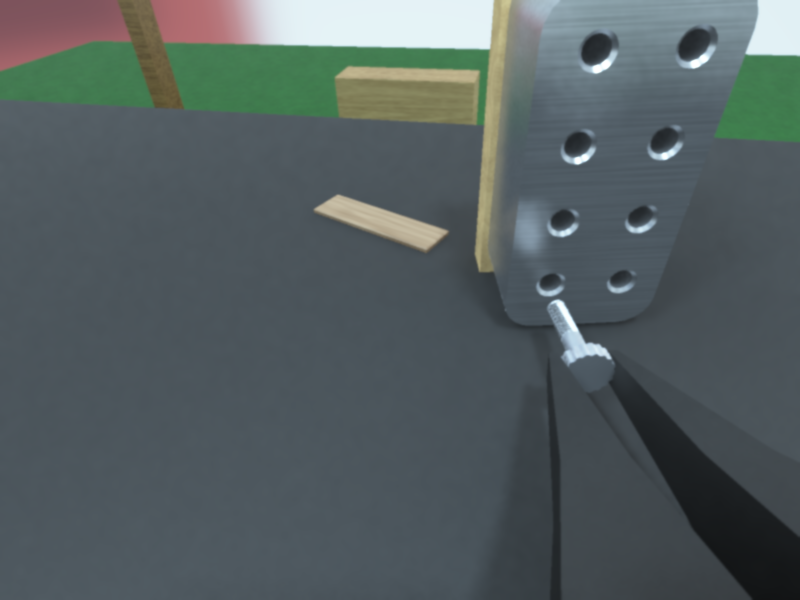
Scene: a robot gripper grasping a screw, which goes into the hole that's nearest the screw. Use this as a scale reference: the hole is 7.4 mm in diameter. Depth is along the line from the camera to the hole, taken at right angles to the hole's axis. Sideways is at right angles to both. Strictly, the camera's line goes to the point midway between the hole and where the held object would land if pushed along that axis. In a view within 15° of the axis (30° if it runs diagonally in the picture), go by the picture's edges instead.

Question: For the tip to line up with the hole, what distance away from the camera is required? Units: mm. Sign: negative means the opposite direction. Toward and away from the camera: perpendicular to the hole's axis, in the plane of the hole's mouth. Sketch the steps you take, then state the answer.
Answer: Tip at (556, 307), hole at (551, 284)
Gap along the axis ≈ 7.6 mm
Pushed straight in, it lands at (550, 293)
Its miss has a component of 7.1 px further from the camera
Scale that way ≈ 2.23 px/mm
Offset = 7.1 / 2.23 = 3.2 mm
Answer: -3.2
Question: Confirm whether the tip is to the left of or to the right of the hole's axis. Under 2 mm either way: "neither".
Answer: neither
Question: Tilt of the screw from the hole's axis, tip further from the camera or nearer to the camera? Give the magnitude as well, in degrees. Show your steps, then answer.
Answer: Tip at (556, 307)
30 mm back along its center line: (586, 370)
If it were straight, that would be at (585, 377)
The difference has a component of 6.0 px nearer to the camera
At about 2.32 px/mm, that's 6.0 / 2.32 = 2.6 mm
Its tail end leans asin(2.6 / 30) = 5° that way, so its tip points further from the camera
Answer: Further, 5°
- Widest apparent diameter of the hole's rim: 23 px
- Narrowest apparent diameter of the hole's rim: 17 px
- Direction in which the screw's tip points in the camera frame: [-0.02, -0.56, 0.83]
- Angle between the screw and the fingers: 10°
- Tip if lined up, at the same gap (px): (557, 299)
